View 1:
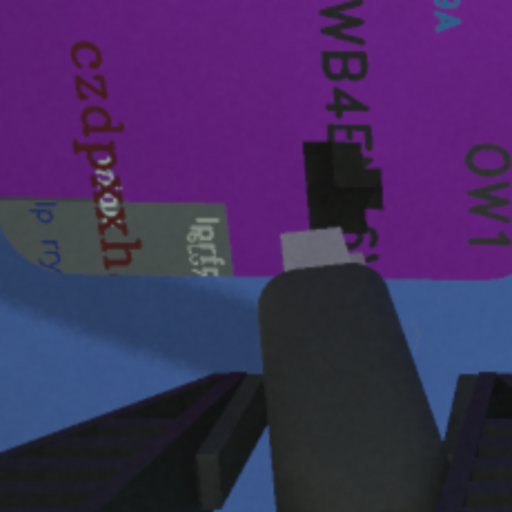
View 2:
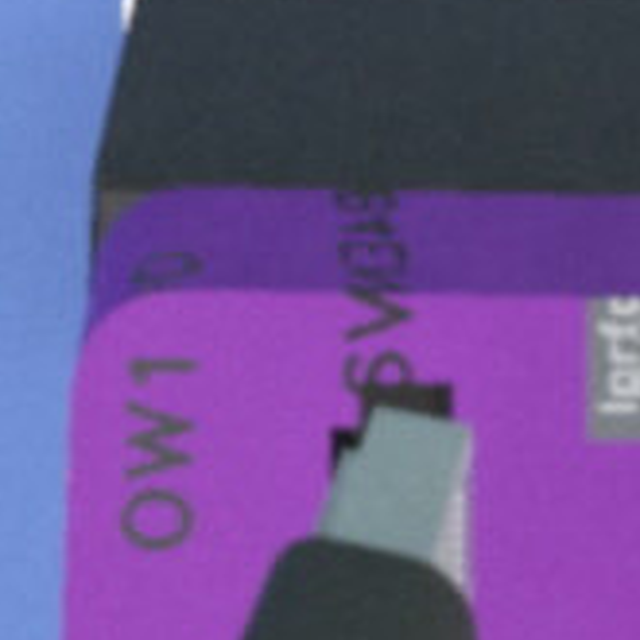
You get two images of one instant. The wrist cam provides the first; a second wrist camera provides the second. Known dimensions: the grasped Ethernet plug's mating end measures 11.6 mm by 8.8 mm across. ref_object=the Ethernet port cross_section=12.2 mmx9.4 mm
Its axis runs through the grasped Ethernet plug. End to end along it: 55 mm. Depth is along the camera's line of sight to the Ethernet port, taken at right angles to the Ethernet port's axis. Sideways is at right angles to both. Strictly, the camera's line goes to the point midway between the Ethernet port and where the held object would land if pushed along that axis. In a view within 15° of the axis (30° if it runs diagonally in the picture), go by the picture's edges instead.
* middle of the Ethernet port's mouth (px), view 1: [335, 188]
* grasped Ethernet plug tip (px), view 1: [314, 277]
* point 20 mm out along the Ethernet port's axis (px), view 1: [296, 260]
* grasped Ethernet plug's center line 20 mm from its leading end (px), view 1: [331, 353]
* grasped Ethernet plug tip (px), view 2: [423, 501]
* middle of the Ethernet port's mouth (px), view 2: [405, 467]
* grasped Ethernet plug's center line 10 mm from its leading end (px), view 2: [390, 608]
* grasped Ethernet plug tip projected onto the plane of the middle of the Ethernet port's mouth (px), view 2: [406, 391]
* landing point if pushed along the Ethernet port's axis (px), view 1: [338, 228]
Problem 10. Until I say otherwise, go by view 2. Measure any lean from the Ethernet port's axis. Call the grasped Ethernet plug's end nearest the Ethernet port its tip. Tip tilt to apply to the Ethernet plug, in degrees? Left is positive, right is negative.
+18°
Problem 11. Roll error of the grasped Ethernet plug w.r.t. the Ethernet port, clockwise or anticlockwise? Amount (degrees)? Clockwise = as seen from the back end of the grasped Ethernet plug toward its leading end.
0 degrees
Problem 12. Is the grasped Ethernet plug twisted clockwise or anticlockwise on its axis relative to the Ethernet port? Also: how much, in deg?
0 degrees
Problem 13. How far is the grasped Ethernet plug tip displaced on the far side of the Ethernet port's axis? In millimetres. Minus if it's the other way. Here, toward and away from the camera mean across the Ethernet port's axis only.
-5
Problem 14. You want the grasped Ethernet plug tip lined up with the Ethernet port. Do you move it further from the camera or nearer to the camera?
further
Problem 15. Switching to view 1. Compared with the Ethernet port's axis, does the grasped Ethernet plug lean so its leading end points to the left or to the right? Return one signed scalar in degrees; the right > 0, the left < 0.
-13
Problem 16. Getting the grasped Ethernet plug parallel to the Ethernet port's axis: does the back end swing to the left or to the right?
left
